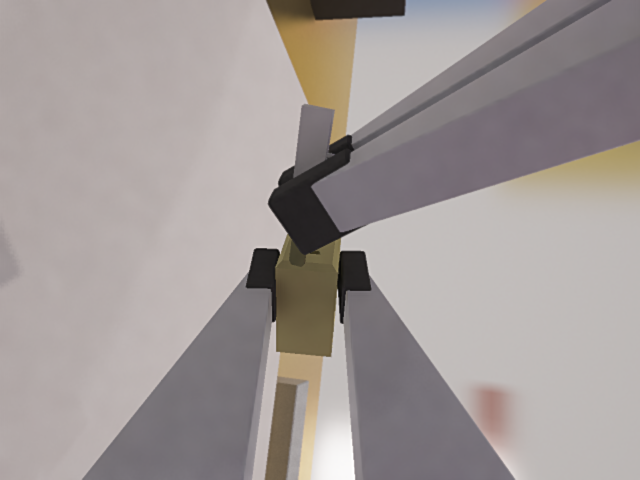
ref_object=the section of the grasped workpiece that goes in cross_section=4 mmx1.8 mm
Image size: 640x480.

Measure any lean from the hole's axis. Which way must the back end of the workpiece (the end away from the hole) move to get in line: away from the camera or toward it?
Away from the camera

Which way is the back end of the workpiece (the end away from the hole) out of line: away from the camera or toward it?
Toward it

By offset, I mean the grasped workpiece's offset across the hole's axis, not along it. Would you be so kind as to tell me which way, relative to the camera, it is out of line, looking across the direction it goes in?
Toward the camera

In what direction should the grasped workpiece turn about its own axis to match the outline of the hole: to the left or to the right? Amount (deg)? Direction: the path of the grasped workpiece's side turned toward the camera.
Unclear from this view: probably between 10° left and 19° right. A closer look or another angle would help.
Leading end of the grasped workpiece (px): [297, 264]
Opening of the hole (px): [313, 251]
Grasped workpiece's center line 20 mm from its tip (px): [307, 189]
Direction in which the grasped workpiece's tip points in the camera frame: [-0.14, 0.86, 0.50]
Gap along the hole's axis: 7.8 mm
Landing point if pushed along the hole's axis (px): [296, 290]
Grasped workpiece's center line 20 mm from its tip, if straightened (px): [298, 187]
